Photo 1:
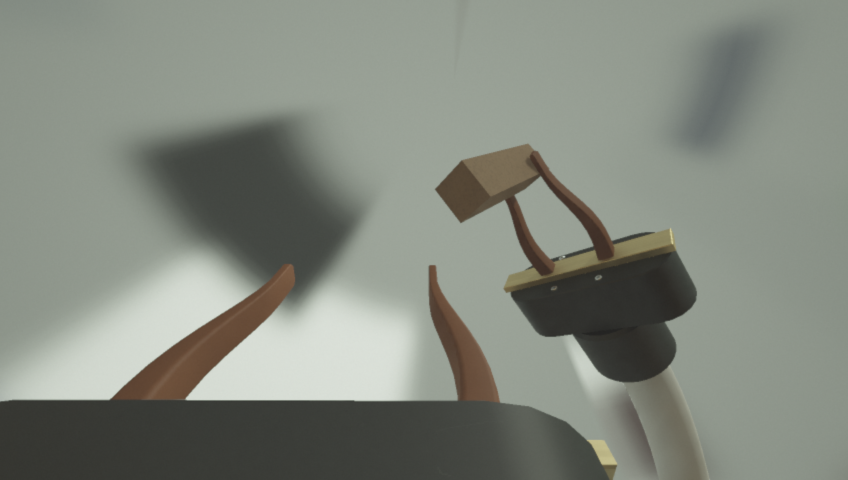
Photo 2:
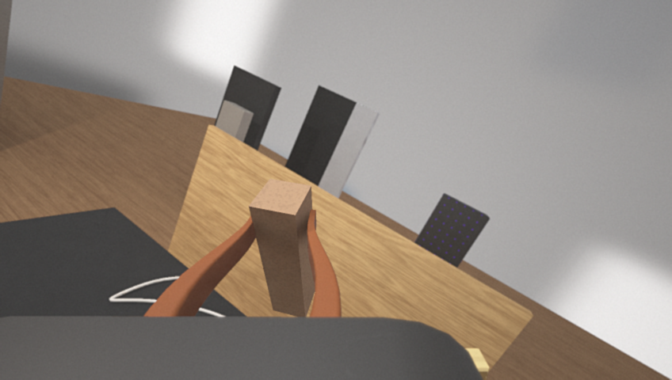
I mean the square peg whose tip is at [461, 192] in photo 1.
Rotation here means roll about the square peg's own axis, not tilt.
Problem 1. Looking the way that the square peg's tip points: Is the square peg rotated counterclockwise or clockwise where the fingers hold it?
Clockwise

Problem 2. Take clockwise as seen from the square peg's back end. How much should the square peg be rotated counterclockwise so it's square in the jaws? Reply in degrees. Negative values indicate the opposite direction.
14

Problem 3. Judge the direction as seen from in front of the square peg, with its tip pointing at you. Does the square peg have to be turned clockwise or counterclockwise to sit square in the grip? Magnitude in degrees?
14° clockwise
